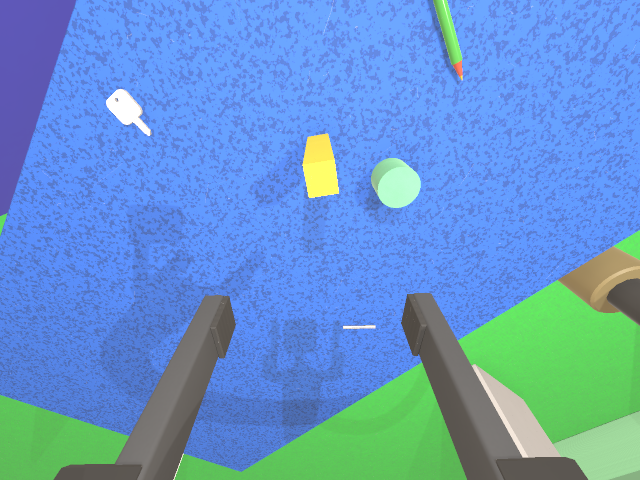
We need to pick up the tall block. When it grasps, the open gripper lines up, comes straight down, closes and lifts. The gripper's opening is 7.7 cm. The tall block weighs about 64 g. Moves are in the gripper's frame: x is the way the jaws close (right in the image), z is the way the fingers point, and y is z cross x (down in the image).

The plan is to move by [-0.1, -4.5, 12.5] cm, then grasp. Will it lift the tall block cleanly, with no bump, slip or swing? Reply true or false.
true

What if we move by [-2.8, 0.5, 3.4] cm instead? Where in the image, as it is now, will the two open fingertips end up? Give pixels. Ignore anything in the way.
[200, 274] and [336, 273]

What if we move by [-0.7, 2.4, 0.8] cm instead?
[232, 332] and [379, 330]

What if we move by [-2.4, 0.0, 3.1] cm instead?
[204, 269] and [344, 268]

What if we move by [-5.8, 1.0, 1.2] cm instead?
[128, 309] and [280, 307]

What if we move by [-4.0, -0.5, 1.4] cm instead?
[155, 282] and [314, 280]

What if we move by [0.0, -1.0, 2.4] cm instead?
[242, 261] and [393, 260]

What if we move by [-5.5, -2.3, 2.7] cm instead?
[129, 238] and [285, 236]

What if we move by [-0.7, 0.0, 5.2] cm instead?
[244, 249] and [368, 248]
